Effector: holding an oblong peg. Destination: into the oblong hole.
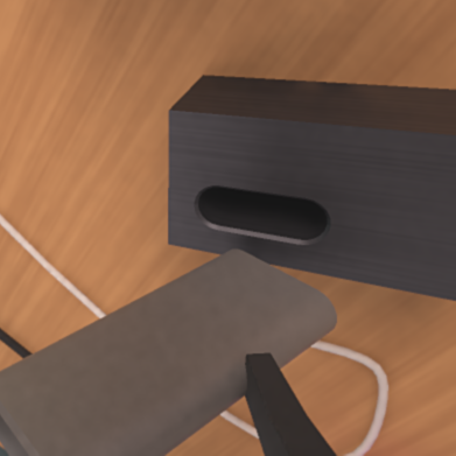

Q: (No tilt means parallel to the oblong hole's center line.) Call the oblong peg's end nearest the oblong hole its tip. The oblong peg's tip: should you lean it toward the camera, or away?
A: away
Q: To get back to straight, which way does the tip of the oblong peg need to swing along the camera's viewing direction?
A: Away from the camera
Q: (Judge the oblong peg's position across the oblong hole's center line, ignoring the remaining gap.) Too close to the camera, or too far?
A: Too far.
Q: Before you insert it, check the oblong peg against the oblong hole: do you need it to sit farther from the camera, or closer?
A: Closer
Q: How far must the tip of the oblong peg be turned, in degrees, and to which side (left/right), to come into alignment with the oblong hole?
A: 28 degrees, left
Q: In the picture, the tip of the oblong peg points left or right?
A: right
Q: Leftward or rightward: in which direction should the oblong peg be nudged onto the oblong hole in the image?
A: Leftward
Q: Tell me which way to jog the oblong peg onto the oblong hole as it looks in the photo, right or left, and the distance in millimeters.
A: Left, 10.4 millimeters
